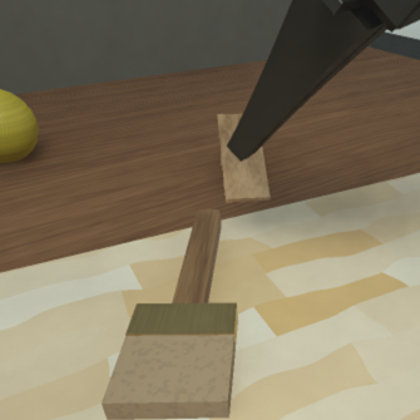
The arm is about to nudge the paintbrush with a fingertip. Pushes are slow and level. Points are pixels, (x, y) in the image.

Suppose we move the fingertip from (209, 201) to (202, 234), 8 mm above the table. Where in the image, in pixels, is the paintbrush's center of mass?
(188, 313)

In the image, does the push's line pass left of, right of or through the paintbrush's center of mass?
Through it

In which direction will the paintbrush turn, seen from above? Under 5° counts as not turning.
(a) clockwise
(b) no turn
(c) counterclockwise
b
